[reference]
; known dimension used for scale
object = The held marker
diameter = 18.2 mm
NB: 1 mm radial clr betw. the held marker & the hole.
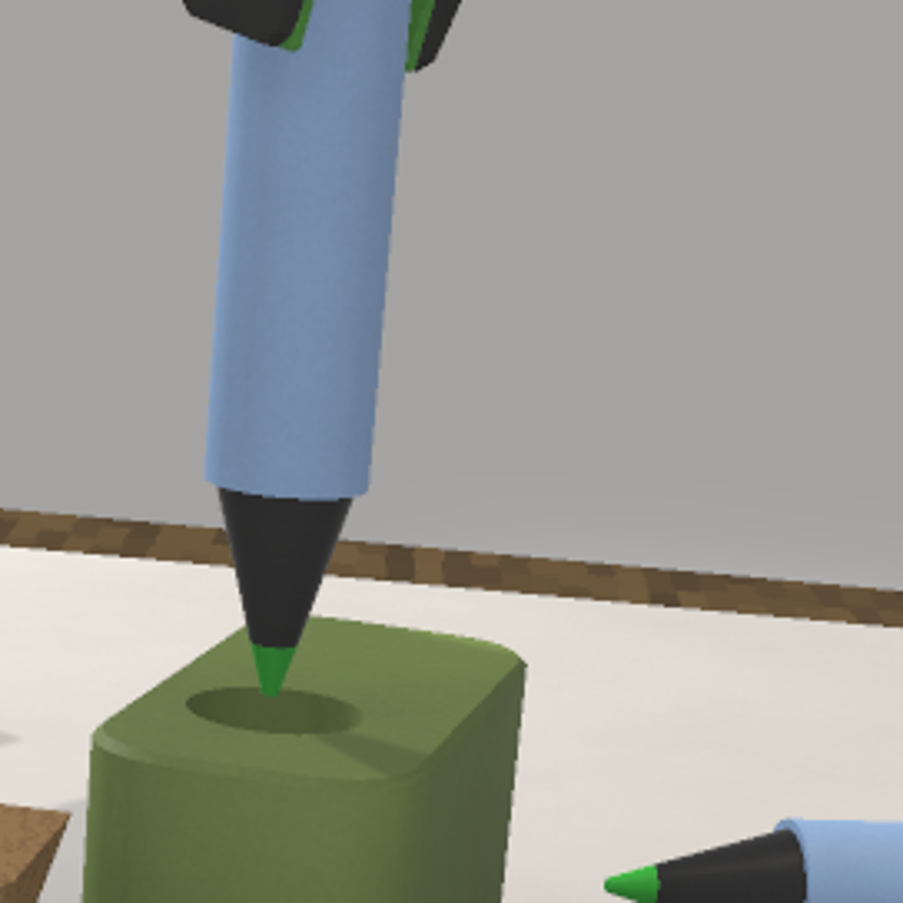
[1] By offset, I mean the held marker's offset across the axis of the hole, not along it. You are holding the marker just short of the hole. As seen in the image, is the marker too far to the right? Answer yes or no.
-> No

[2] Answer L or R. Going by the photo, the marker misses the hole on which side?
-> L
